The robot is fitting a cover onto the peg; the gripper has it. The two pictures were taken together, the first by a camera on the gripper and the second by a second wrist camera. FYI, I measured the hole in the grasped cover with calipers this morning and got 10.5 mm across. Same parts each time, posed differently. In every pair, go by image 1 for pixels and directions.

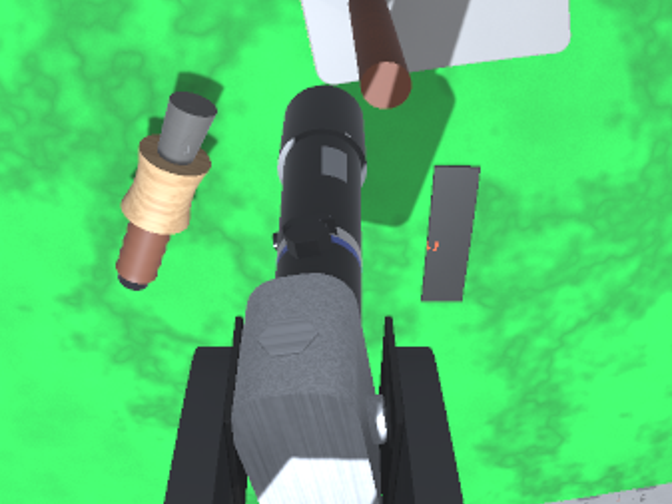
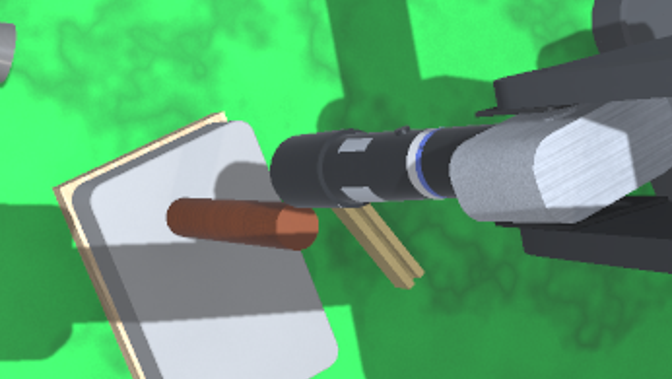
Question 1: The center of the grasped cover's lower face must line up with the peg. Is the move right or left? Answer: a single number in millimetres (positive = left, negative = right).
-12.6

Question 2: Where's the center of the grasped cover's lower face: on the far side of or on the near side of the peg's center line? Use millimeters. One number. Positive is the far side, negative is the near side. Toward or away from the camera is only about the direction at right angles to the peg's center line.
0.9

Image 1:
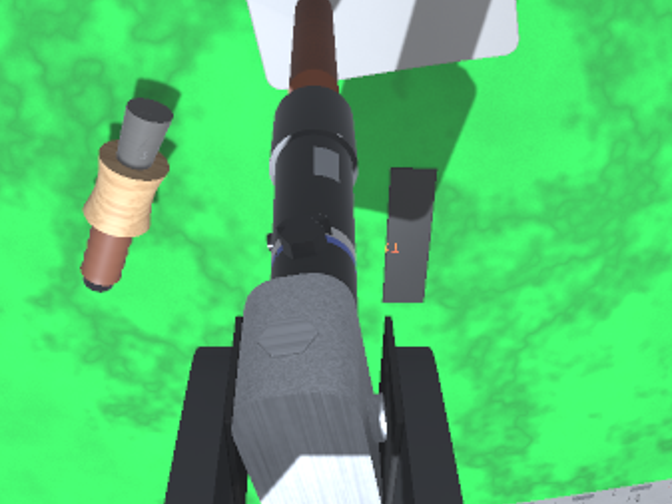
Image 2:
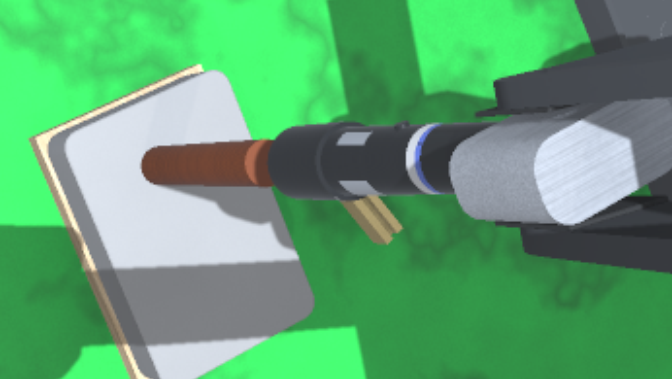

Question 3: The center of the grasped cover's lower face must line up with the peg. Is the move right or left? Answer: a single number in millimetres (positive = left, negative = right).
0.0

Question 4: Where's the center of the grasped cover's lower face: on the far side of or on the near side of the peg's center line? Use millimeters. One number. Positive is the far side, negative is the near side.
0.0

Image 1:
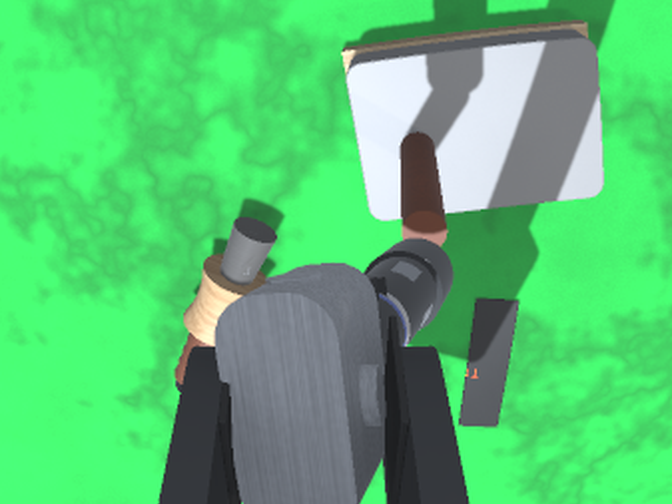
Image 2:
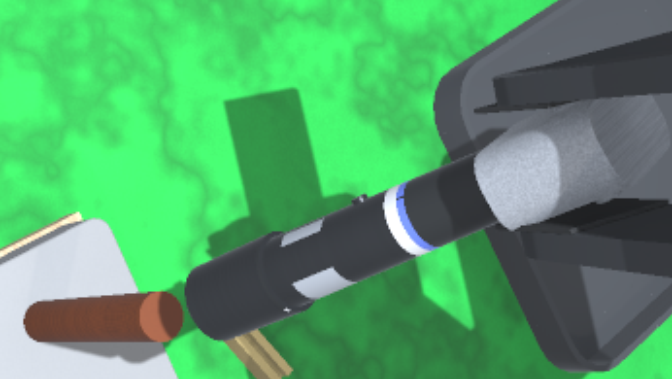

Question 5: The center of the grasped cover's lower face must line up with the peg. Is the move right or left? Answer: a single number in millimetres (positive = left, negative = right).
-2.1

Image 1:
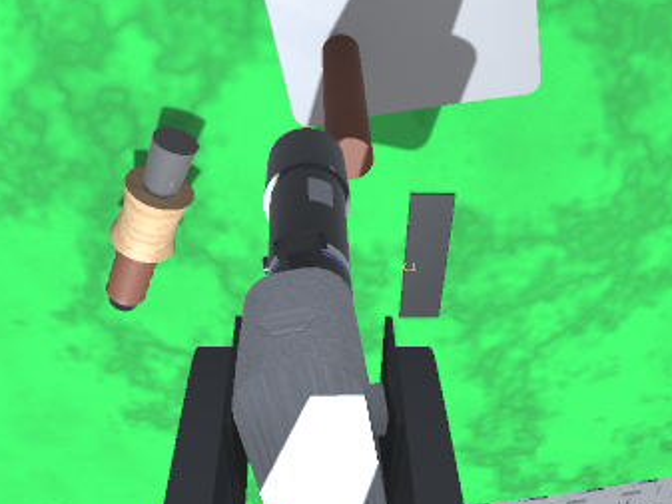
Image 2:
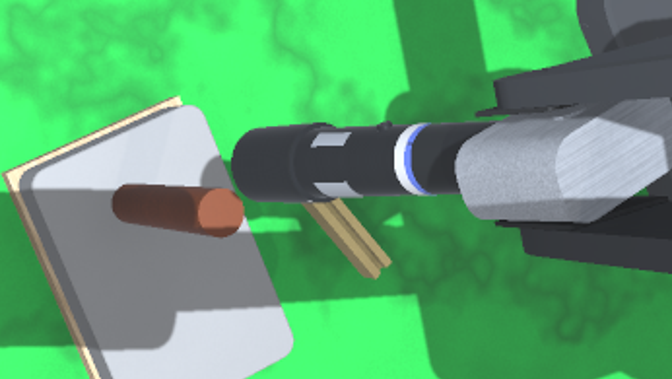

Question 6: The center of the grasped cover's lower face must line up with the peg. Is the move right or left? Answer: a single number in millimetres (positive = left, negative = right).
-8.6

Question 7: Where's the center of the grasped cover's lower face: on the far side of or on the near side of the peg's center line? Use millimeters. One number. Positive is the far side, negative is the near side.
-6.1

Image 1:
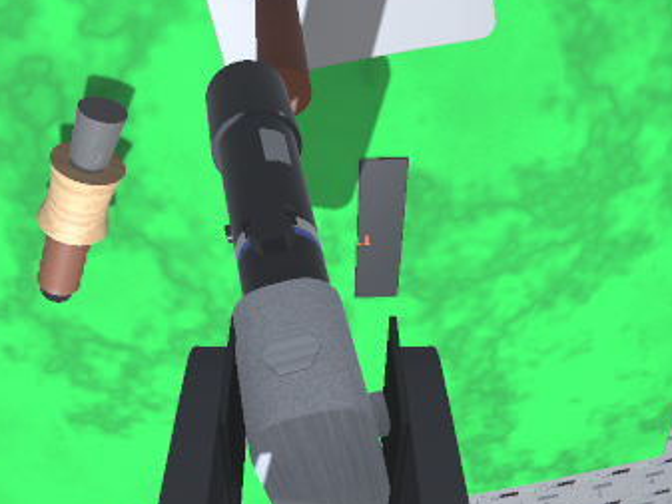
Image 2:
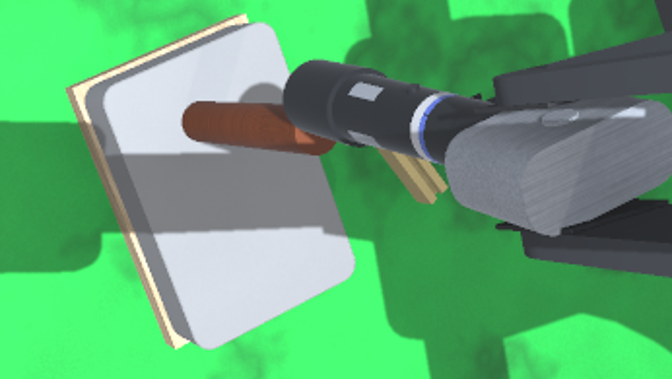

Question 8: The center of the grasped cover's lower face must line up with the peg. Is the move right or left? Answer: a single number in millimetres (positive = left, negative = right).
-6.9

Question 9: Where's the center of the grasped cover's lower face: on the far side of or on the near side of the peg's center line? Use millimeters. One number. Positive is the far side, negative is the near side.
-0.3
